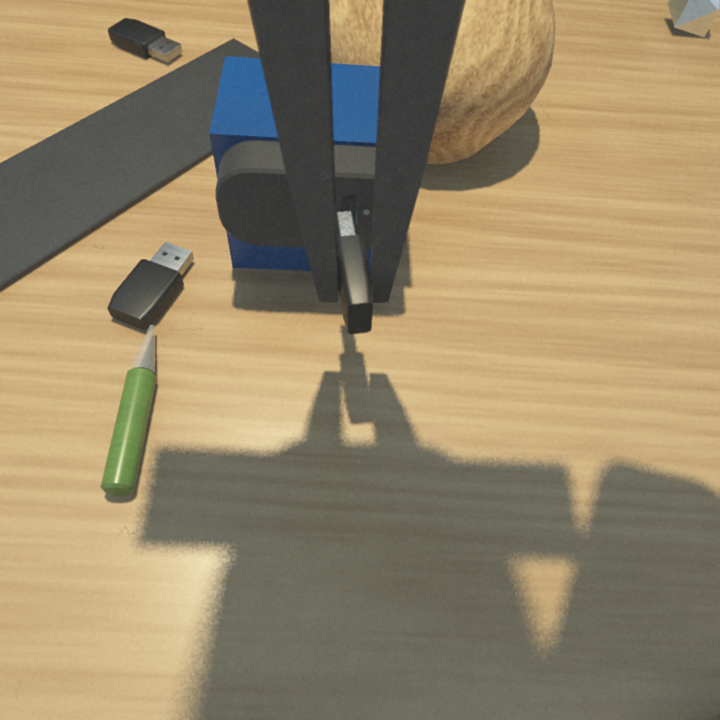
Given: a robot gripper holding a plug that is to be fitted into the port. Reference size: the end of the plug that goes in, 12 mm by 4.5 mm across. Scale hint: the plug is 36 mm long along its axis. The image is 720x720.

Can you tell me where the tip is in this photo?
(344, 225)
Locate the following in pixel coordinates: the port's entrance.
(349, 210)
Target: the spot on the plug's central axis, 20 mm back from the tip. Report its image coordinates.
(352, 274)
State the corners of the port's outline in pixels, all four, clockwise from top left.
(342, 194), (359, 195), (356, 225), (340, 224)
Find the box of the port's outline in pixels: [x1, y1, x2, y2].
[340, 194, 359, 225]
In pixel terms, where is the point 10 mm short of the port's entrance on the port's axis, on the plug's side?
(349, 233)
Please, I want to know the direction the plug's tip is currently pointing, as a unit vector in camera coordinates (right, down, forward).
[-0.14, -0.84, 0.52]
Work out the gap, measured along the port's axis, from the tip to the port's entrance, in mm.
6.6
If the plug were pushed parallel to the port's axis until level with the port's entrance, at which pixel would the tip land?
(344, 210)
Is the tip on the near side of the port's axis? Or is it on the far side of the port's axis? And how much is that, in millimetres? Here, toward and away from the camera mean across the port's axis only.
0.1 mm to the near side
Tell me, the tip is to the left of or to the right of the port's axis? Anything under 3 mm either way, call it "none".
none
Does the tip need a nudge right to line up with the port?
yes
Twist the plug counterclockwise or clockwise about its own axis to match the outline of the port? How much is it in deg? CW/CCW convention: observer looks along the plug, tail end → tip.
3 deg clockwise
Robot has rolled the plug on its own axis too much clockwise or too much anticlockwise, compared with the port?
anticlockwise
